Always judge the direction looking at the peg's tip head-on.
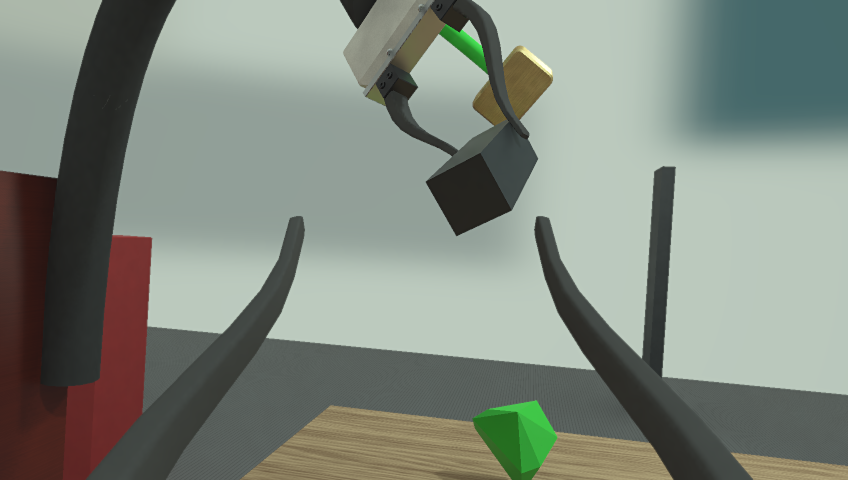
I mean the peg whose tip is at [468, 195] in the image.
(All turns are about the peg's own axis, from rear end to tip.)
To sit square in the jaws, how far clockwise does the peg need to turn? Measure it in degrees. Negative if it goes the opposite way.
-21

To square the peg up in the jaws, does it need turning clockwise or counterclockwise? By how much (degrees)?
Counterclockwise, 21°
